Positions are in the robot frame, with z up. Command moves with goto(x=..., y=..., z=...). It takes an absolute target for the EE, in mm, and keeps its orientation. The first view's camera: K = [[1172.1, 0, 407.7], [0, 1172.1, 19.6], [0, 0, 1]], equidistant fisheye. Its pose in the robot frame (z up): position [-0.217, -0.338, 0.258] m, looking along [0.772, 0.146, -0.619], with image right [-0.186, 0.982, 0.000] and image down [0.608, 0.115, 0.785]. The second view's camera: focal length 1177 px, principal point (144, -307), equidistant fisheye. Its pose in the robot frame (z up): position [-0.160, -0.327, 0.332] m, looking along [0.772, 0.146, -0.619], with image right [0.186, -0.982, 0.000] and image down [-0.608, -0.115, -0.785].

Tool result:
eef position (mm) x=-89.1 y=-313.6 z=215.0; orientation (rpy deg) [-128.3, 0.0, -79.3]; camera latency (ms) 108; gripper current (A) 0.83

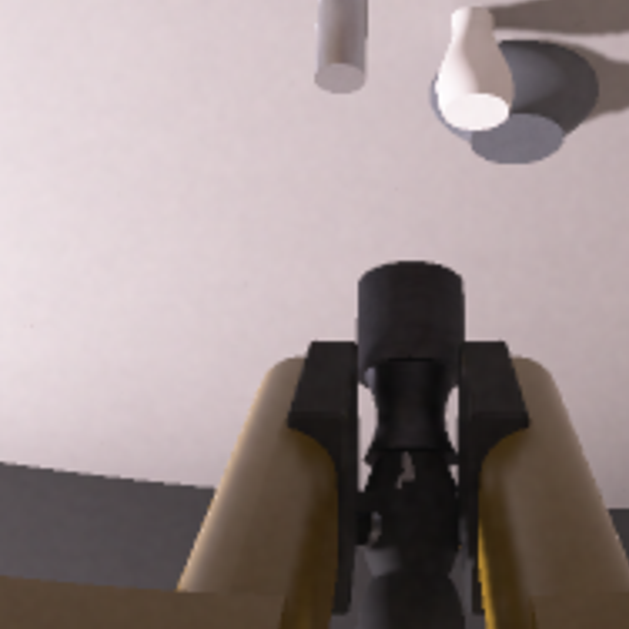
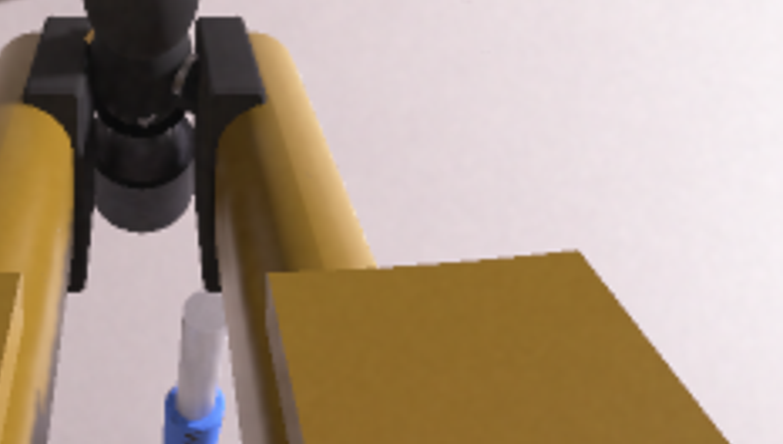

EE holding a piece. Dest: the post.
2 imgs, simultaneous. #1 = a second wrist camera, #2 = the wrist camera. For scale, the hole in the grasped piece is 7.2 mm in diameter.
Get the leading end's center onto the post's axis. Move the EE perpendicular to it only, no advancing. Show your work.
Now at x=-89.1 y=-313.6 z=215.0
Move by x=-5.0 y=-10.2 z=0.0
x: -89.1 - 5.0 = -94.1
y: -313.6 - 10.2 = -323.8
z: 215.0 + 0.0 = 215.0
Final answer: goto(x=-94.1, y=-323.8, z=215.0)

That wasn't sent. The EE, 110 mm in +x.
goto(x=20.9, y=-313.6, z=215.0)
